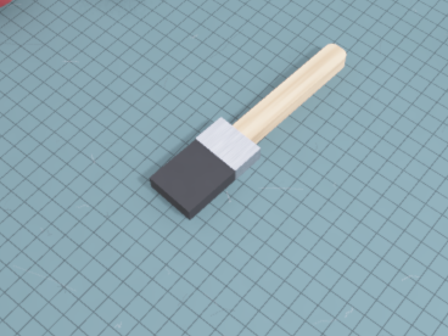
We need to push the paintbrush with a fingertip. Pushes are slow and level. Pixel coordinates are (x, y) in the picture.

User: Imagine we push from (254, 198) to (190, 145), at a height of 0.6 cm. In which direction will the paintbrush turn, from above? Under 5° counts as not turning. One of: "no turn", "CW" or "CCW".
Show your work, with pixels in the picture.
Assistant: In the picture, it goes mostly left.
The center of mass is at (244, 134).
The push's line passes below the center of mass.
Pushing left, below the center of mass, turns it clockwise.
Answer: CW
